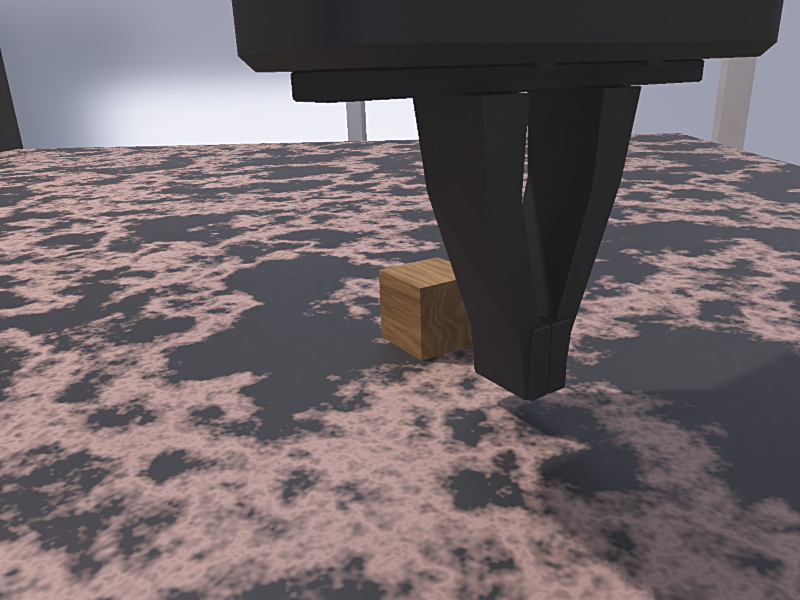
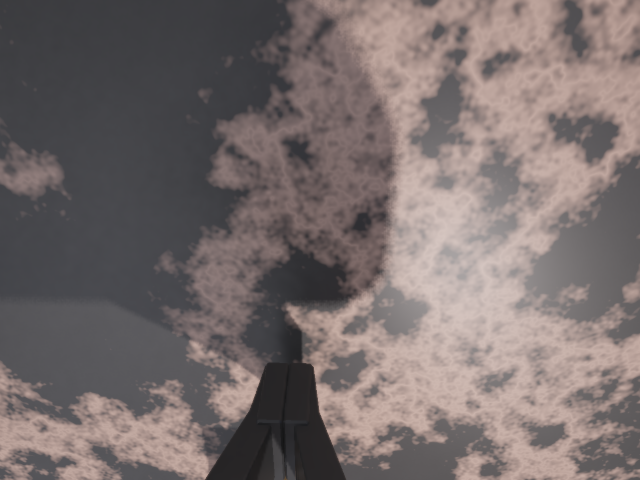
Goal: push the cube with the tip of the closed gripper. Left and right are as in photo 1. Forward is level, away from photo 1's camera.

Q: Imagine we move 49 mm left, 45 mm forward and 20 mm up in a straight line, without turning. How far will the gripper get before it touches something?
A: About 34 mm
